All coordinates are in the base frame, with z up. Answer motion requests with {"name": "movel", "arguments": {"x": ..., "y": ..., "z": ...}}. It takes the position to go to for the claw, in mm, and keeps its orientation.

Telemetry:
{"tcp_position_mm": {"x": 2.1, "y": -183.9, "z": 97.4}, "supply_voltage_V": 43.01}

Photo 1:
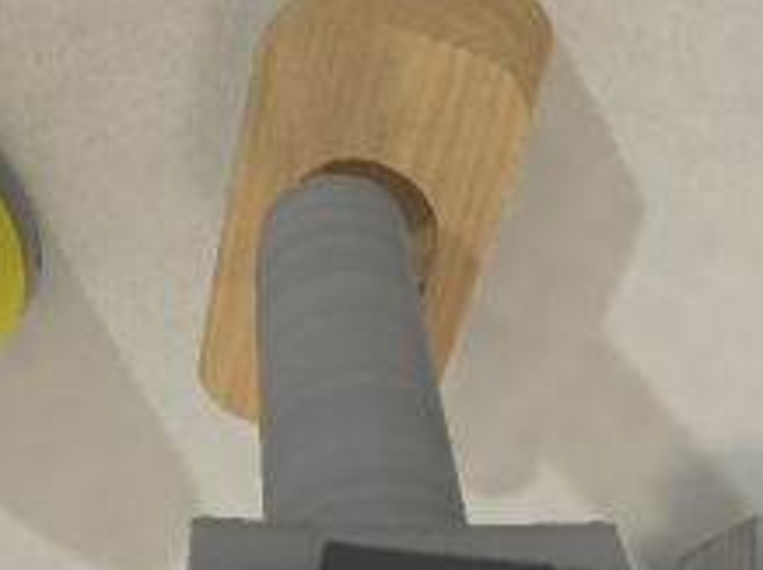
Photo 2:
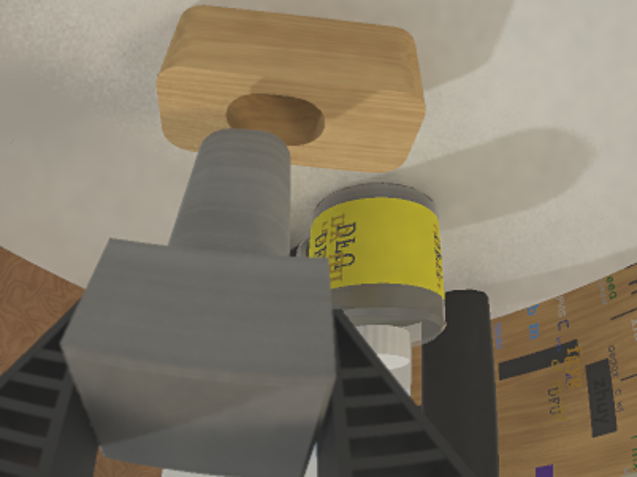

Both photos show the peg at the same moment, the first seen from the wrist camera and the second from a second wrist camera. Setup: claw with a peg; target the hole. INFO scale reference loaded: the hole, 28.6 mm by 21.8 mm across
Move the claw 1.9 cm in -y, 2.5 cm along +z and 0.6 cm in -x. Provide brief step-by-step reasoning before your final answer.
Now at {"x": 2.1, "y": -183.9, "z": 97.4}
Move by {"x": -6.0, "y": -19.0, "z": 25.0}
x: 2.1 - 6.0 = -3.9
y: -183.9 - 19.0 = -202.9
z: 97.4 + 25.0 = 122.4
Answer: {"name": "movel", "arguments": {"x": -3.9, "y": -202.9, "z": 122.4}}

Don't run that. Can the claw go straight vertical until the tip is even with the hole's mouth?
{"name": "movel", "arguments": {"x": 2.1, "y": -183.9, "z": 83.9}}
